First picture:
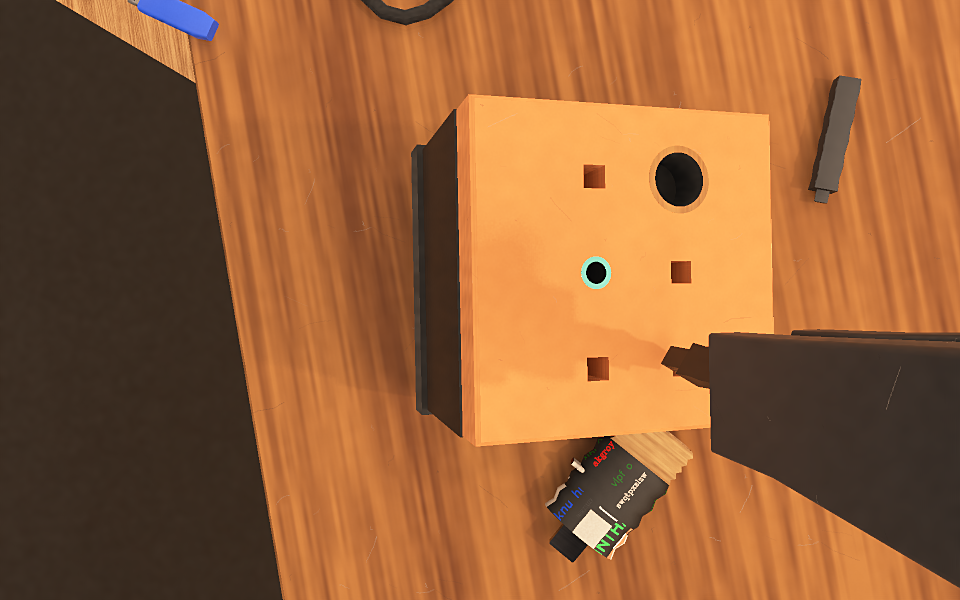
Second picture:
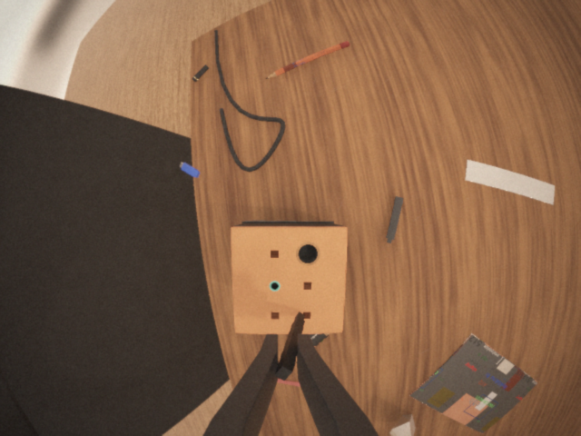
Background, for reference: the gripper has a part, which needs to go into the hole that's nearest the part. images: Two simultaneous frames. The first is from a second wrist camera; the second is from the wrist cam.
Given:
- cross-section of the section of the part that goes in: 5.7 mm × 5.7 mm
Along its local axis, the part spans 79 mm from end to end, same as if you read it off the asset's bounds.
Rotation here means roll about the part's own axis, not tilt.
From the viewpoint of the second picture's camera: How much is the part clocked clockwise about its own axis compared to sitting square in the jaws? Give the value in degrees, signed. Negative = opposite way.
31
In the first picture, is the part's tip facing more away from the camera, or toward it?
Away
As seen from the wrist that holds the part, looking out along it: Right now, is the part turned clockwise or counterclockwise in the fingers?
Clockwise
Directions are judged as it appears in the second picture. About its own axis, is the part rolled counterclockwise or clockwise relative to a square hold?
Clockwise
